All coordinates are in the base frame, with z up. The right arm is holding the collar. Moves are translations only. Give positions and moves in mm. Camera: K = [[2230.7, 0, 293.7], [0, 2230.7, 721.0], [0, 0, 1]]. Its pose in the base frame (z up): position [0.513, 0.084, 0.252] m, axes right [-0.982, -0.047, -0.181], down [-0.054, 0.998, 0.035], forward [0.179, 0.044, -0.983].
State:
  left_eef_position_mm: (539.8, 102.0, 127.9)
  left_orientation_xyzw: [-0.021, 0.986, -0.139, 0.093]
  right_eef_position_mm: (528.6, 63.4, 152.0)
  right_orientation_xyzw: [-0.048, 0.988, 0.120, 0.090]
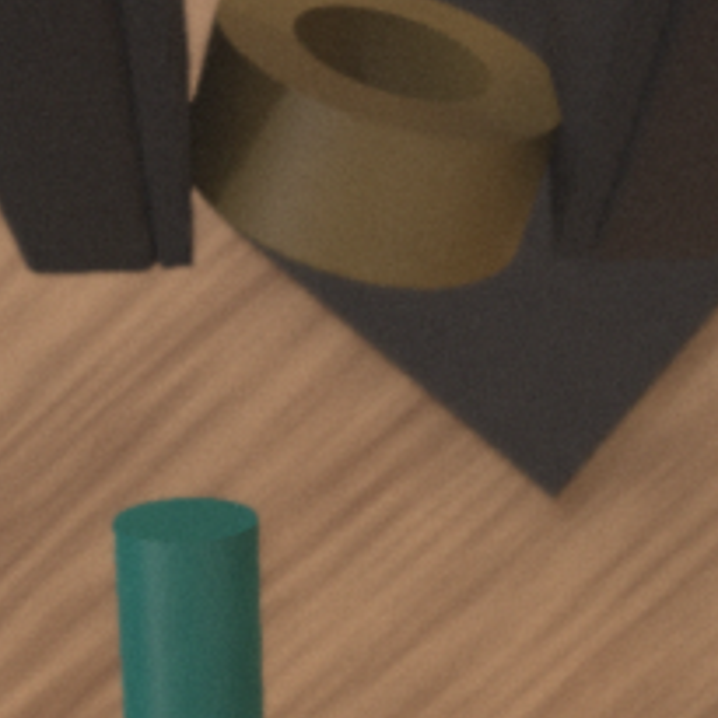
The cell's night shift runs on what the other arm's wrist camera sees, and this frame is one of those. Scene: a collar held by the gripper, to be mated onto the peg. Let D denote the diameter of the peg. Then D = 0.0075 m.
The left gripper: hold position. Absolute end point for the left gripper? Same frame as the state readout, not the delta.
(539.8, 102.0, 127.9)
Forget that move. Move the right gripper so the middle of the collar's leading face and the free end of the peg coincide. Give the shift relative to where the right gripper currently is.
(10.0, 13.9, -13.2)
